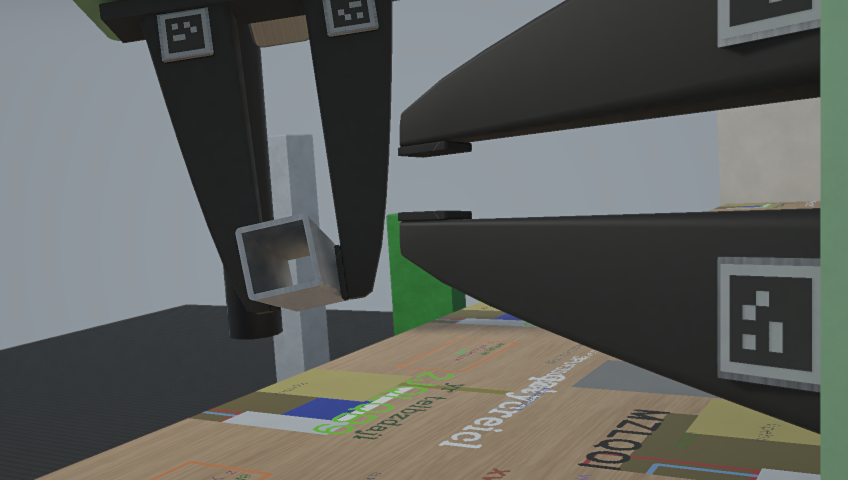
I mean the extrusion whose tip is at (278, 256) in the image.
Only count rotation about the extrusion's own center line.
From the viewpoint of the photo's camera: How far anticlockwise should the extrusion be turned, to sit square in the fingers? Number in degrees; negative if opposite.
-3.7
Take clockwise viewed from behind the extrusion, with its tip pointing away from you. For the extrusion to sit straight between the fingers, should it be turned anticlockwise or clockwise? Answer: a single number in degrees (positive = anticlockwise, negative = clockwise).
3.7
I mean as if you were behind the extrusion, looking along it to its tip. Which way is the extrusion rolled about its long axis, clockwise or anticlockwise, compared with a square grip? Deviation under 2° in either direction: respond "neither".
clockwise
